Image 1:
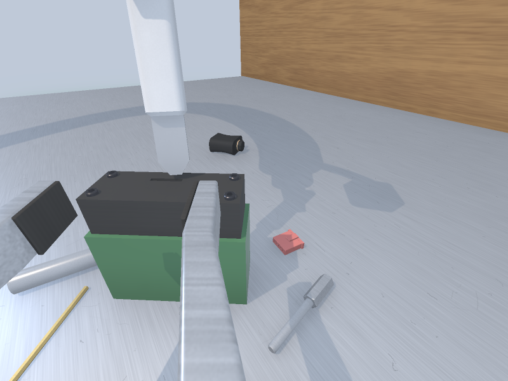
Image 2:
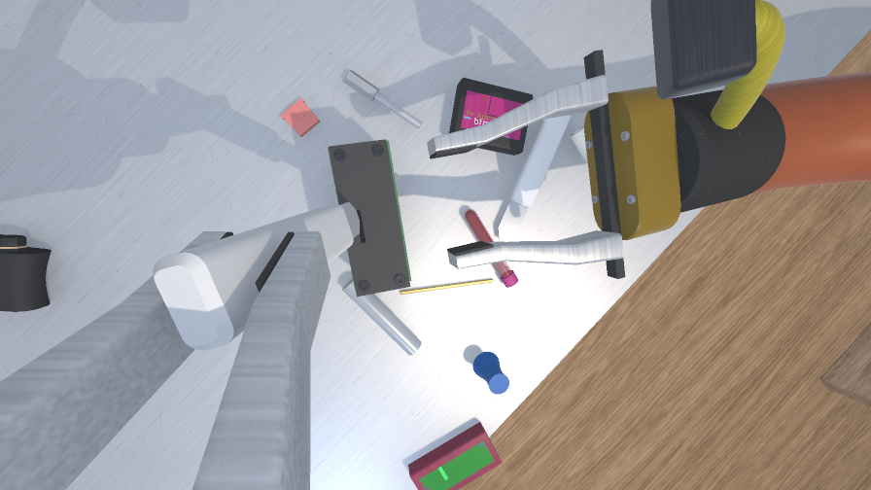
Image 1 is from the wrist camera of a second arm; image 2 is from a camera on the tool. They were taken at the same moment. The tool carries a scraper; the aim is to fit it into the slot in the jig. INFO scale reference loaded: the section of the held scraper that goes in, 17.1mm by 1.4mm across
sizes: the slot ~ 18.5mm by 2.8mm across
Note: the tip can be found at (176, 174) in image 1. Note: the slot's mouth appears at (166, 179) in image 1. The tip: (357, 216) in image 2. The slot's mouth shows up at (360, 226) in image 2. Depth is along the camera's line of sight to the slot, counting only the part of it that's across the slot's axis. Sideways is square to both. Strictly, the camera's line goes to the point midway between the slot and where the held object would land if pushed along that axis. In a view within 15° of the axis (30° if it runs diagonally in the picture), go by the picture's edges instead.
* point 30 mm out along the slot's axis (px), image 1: (155, 128)
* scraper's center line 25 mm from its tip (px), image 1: (169, 129)
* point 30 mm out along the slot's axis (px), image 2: (357, 231)
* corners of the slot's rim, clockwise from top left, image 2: (354, 210), (360, 209), (366, 242), (361, 243)
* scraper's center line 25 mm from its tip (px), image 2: (342, 223)
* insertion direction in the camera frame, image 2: [-0.17, -0.14, 0.98]
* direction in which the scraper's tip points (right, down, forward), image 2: [0.05, -0.23, 0.97]
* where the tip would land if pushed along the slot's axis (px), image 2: (357, 215)
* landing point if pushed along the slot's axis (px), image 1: (177, 179)
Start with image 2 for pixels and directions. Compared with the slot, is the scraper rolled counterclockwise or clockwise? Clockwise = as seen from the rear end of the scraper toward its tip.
counterclockwise
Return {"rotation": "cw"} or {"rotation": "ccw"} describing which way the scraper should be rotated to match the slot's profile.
{"rotation": "cw"}
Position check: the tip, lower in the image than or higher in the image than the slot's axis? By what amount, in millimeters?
5.9 mm higher
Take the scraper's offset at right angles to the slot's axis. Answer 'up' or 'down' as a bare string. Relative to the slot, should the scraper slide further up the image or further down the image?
down
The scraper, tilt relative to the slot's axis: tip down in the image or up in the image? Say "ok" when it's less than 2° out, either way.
up
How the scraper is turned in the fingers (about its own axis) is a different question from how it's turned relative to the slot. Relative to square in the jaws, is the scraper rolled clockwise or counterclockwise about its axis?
counterclockwise
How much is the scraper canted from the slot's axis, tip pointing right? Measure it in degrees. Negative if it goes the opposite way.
13
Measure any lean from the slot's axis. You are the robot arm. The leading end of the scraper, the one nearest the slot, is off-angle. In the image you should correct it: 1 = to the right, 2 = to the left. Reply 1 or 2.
2
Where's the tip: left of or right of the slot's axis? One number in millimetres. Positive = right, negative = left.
-1.4
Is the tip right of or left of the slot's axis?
left
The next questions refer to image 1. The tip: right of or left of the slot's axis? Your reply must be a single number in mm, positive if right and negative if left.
5.8
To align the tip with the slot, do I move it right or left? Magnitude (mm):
5.8 mm left
